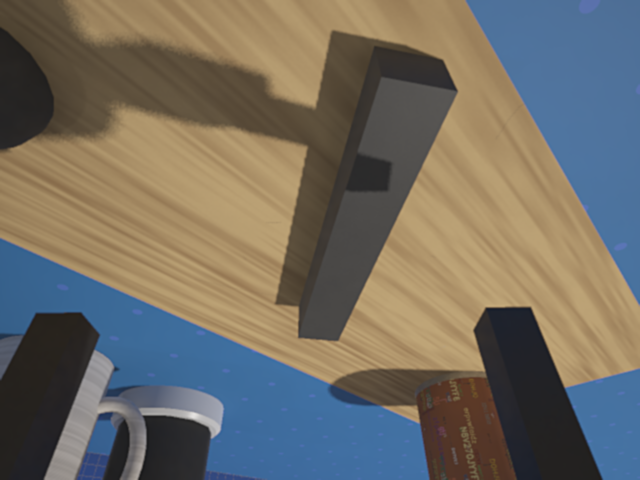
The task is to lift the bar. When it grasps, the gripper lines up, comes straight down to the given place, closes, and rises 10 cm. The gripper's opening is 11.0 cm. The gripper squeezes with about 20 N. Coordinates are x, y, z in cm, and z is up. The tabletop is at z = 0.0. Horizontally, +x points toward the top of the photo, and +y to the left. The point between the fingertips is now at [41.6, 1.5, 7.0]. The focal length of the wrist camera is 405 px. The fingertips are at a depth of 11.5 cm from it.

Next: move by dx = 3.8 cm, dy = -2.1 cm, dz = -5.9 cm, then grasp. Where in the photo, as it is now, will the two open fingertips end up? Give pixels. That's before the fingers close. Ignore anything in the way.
[177, 91] and [533, 87]

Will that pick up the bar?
Yes.
